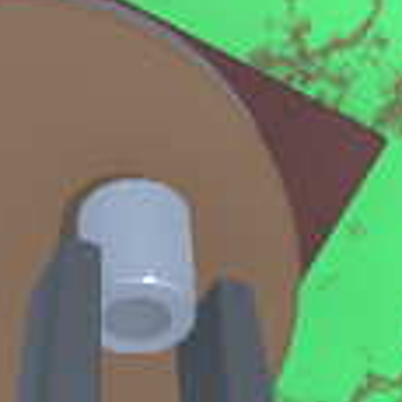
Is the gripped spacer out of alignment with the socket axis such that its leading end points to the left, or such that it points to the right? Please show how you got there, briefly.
Leading end at (133, 219)
10 mm back along its center line: (135, 267)
If it were straight, that would be at (133, 239)
The difference has a component of 3.7 px to the right
At about 6.8 px/mm, that's 3.7 / 6.8 = 0.5 mm
Its tail end leans asin(0.5 / 10) = 3° that way, so its leading end points to the left
=> Left
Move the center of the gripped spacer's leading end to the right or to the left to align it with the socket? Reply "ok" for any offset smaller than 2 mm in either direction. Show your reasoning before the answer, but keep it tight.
Leading end at (133, 219), socket at (123, 236)
Gap along the axis ≈ 5.2 mm
Pushed straight in, it lands at (133, 209)
Its miss has a component of 9.4 px to the right
Scale that way ≈ 6.22 px/mm
Offset = 9.4 / 6.22 = 1.5 mm
=> ok
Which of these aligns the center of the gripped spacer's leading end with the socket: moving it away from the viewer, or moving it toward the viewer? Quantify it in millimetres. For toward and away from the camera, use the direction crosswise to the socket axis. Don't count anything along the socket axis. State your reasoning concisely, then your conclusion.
Leading end at (133, 219), socket at (123, 236)
Gap along the axis ≈ 5.2 mm
Pushed straight in, it lands at (133, 209)
Its miss has a component of 27.2 px toward the viewer
Scale that way ≈ 5.95 px/mm
Offset = 27.2 / 5.95 = 4.6 mm
=> 4.6 mm away
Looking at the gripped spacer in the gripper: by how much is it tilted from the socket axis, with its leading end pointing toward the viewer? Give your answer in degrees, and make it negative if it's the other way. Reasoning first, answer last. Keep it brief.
Leading end at (133, 219)
10 mm back along its center line: (135, 267)
If it were straight, that would be at (133, 239)
The difference has a component of 30.7 px away from the viewer
At about 6.44 px/mm, that's 30.7 / 6.44 = 4.8 mm
Its tail end leans asin(4.8 / 10) = 29° that way, so its leading end points toward the viewer
=> 29
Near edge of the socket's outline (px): (126, 172)
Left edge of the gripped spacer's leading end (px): (78, 219)
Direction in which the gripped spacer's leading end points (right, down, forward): [-0.01, -0.74, 0.67]
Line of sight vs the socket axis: 18°
